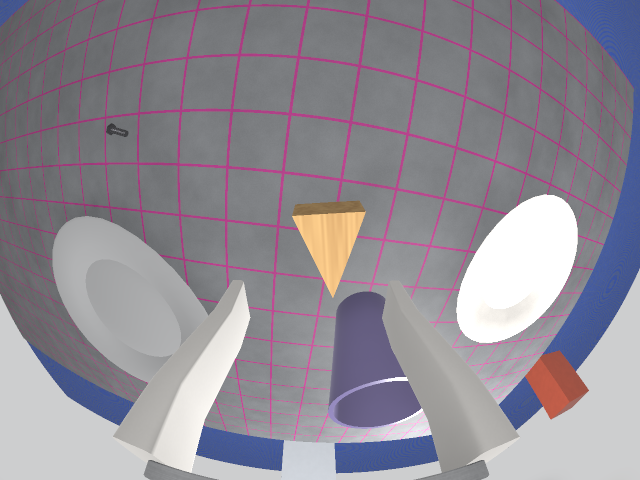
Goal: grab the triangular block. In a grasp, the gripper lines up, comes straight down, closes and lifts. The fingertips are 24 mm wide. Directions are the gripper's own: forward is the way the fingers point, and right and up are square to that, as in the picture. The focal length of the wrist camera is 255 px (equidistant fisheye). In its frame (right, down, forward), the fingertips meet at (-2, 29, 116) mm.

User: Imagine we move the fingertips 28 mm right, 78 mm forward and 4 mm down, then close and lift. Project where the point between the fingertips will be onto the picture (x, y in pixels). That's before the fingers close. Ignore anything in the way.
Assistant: (354, 241)

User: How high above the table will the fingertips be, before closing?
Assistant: 18 mm

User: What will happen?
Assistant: A finger hits the triangular block on the way in.

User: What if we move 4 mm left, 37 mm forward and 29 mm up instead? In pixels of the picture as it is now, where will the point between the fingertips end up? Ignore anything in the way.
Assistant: (308, 216)

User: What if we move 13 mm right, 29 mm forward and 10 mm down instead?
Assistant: (339, 284)
